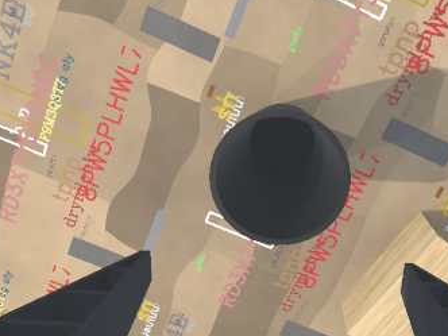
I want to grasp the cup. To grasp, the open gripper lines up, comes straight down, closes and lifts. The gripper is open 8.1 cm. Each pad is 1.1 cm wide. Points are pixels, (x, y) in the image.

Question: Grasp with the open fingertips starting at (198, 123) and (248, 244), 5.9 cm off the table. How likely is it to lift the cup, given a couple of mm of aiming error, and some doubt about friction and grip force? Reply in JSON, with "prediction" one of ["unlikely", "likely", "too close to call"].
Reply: {"prediction": "unlikely"}
